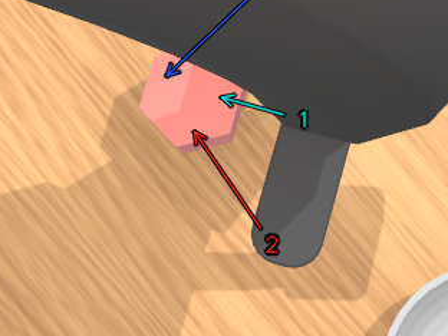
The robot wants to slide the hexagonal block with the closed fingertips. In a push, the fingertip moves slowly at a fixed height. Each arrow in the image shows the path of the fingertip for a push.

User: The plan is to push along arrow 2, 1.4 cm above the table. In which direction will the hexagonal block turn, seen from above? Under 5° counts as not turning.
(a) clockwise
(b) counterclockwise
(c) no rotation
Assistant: a
